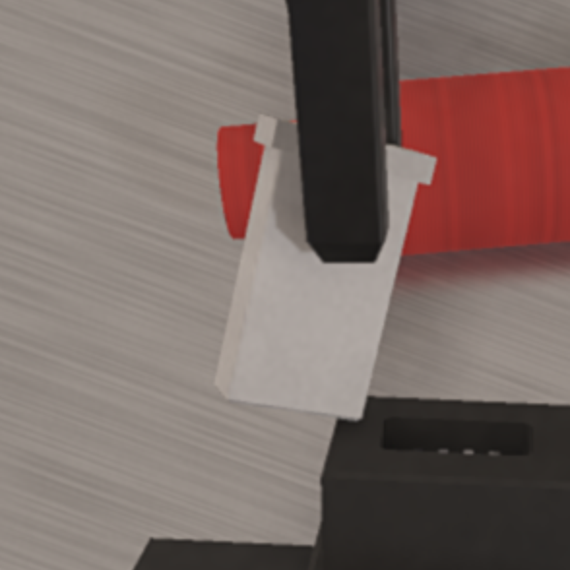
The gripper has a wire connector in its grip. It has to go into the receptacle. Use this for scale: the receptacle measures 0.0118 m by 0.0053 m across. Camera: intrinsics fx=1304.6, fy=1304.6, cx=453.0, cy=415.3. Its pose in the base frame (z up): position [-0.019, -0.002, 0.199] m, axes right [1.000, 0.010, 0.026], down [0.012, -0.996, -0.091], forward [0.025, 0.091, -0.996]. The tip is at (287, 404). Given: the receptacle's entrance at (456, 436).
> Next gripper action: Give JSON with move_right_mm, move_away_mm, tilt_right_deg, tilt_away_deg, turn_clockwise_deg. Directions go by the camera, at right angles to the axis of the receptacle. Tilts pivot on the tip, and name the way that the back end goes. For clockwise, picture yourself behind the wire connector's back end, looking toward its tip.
{"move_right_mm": 13.1, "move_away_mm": -1.7, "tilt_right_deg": -14, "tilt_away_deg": -15, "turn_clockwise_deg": 24}
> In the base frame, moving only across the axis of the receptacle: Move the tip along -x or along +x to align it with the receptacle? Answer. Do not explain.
+x
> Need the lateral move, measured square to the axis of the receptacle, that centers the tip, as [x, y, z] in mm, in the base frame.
[13.2, -0.6, 0.9]
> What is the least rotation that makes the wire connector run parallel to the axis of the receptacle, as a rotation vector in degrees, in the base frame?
[15, -7, 11]
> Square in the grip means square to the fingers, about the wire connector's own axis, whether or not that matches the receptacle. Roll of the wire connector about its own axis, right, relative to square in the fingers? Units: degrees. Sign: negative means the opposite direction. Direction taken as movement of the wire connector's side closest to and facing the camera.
+22
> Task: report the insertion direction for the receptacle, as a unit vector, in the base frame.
[0.00, -0.83, -0.55]
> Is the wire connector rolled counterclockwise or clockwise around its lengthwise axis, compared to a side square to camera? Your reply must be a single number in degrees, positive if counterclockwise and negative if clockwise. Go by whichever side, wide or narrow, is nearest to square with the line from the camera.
+19
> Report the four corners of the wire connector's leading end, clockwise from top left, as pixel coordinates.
(212, 386), (344, 405), (361, 422), (225, 402)
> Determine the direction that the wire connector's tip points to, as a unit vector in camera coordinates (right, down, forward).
[-0.24, 0.95, 0.21]
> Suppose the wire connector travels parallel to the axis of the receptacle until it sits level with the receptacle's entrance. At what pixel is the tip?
(288, 427)
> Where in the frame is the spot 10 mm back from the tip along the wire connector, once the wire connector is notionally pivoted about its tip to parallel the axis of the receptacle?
(282, 285)
